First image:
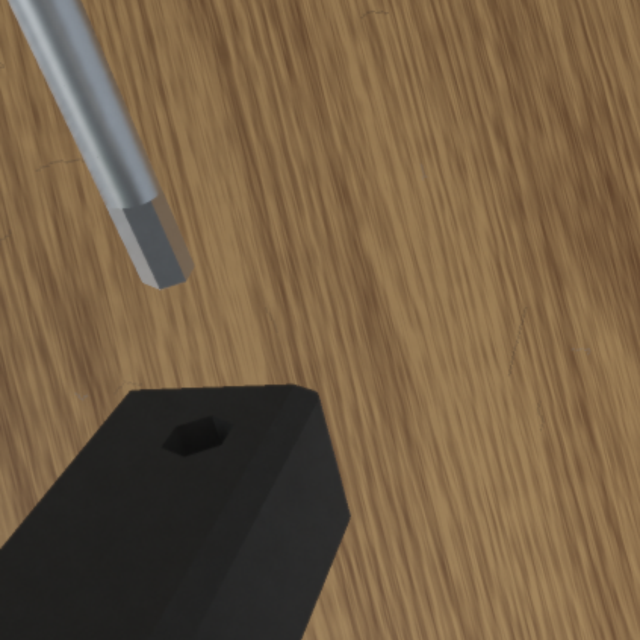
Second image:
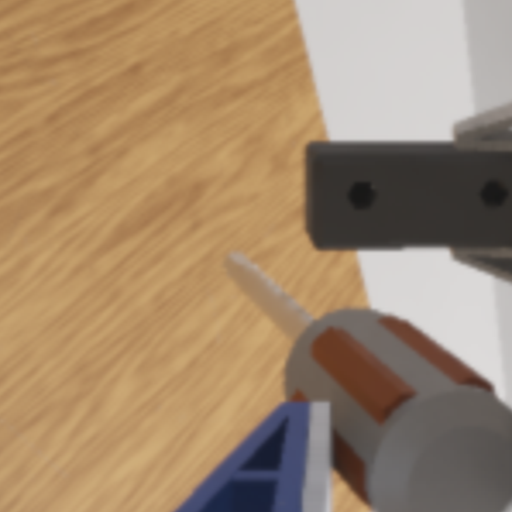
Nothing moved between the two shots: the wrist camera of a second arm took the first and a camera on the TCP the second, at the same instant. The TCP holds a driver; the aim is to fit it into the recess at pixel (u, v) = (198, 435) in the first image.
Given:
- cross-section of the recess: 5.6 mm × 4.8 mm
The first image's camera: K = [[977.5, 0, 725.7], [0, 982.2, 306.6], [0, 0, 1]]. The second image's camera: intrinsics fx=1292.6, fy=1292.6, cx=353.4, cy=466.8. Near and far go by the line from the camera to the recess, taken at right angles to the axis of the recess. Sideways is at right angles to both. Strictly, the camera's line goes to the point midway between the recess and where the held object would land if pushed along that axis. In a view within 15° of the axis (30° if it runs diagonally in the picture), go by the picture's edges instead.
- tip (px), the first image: (170, 276)
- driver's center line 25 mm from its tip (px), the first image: (65, 46)
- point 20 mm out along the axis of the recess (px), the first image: (121, 215)
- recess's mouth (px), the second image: (362, 195)
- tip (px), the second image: (233, 264)
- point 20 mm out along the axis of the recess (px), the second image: (380, 218)
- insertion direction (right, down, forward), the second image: [-0.15, -0.38, 0.91]
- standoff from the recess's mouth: 2.7 mm
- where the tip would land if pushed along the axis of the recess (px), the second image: (233, 261)
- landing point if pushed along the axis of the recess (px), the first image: (177, 299)
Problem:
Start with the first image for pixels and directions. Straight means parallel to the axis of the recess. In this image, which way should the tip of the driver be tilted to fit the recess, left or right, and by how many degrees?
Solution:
Left, 5 degrees
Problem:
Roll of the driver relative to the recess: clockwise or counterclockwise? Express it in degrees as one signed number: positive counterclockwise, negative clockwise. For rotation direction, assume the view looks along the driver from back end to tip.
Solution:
+1
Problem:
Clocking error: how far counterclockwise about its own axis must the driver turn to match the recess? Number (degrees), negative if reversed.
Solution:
-1
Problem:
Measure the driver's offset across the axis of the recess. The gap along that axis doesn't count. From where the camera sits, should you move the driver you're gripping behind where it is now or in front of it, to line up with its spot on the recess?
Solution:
In front
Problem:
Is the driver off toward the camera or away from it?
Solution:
away
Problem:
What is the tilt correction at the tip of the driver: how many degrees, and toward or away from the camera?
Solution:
9° toward the camera
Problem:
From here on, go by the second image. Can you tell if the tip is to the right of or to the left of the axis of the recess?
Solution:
left
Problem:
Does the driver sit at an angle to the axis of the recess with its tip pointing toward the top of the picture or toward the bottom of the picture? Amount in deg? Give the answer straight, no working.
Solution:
0°
